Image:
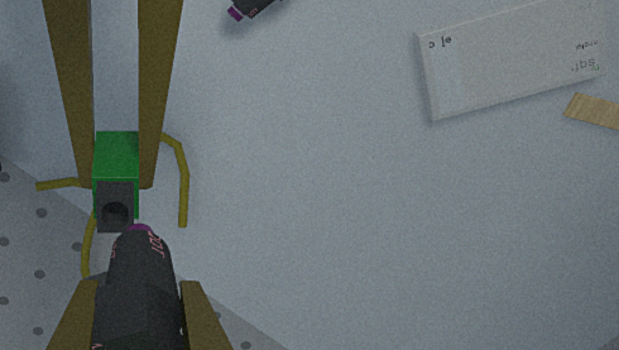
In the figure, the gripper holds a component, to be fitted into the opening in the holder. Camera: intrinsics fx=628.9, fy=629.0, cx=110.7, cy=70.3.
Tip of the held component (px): (141, 236)
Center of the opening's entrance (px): (115, 215)
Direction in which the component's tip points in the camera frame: [0.03, -0.49, 0.87]
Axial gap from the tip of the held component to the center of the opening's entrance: 14.4 mm
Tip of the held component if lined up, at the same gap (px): (113, 252)
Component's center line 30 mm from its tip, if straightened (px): (142, 334)
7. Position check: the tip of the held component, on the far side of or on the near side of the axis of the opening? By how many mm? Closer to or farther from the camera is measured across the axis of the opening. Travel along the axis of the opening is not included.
Near side, 6.0 mm
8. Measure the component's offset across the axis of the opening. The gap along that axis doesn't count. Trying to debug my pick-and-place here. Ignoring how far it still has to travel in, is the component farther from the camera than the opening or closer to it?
Closer
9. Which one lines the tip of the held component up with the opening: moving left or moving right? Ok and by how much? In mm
Left, 7.3 mm
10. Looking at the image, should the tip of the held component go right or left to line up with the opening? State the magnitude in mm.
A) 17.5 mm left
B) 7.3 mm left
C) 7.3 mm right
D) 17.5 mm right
B
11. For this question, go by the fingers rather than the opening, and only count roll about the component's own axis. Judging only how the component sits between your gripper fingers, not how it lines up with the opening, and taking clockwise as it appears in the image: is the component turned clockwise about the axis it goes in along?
No
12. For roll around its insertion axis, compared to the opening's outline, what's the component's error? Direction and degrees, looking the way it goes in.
Counterclockwise 23°
